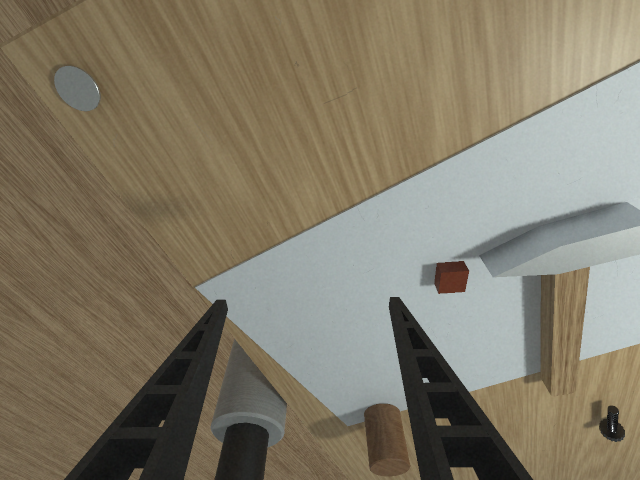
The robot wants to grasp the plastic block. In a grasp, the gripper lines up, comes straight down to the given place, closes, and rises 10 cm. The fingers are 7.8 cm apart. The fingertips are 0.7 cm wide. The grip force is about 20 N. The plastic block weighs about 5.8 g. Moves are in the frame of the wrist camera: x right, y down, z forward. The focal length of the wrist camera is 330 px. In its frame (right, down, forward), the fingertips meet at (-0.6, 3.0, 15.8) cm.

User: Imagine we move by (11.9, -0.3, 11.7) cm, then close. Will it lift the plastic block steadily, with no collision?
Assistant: Yes.

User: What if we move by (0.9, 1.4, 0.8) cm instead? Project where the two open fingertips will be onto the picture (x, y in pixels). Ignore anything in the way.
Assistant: (248, 328) and (402, 327)

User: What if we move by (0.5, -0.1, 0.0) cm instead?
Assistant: (238, 301) and (400, 299)

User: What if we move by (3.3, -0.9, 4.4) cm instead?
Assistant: (300, 275) and (428, 273)

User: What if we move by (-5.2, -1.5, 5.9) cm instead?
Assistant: (173, 263) and (291, 261)
